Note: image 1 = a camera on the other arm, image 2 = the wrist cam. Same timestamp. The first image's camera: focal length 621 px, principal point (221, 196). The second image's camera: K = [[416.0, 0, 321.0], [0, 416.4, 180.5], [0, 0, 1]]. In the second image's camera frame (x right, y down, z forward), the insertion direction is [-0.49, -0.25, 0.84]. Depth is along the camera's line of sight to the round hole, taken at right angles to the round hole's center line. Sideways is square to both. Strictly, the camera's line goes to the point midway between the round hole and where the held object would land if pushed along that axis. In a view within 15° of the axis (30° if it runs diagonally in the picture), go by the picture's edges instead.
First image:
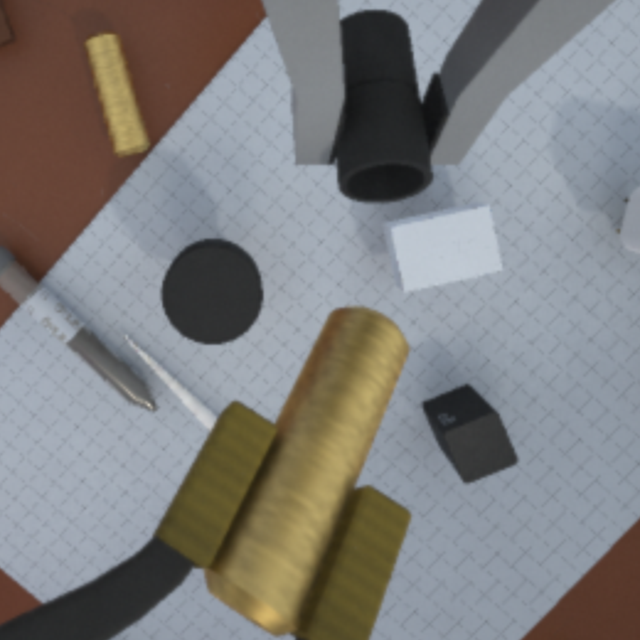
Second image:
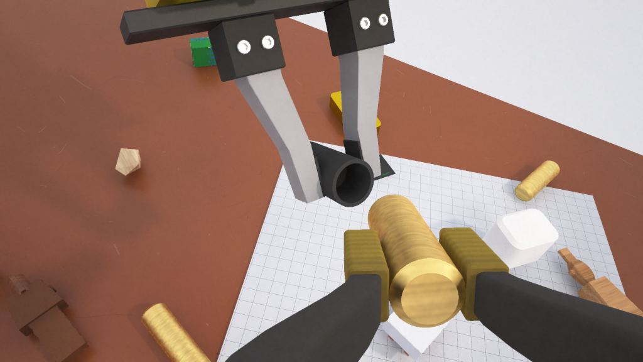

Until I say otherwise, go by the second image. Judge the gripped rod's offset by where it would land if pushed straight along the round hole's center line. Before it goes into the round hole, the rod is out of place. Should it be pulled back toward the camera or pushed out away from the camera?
Pushed out

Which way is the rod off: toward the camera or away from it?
Toward the camera, 3 mm.

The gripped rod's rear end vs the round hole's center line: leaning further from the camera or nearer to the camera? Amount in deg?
nearer, 28°

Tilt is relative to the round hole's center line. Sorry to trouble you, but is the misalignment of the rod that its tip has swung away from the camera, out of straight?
Yes

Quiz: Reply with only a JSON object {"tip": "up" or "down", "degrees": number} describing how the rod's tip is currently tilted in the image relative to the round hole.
{"tip": "up", "degrees": 12}

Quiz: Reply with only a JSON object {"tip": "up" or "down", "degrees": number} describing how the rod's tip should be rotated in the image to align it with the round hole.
{"tip": "down", "degrees": 12}

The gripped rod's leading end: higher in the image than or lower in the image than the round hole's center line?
lower

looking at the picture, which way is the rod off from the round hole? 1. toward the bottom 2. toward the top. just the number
1
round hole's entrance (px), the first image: (384, 183)
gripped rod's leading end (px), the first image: (372, 325)
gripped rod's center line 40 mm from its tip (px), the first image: (269, 552)
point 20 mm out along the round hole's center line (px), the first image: (397, 281)
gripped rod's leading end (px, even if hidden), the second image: (391, 216)
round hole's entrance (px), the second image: (353, 183)
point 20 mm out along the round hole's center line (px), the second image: (388, 199)
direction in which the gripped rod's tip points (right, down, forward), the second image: [0.01, -0.24, 0.97]
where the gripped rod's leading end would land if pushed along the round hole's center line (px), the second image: (342, 190)
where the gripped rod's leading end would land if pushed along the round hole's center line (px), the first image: (358, 185)
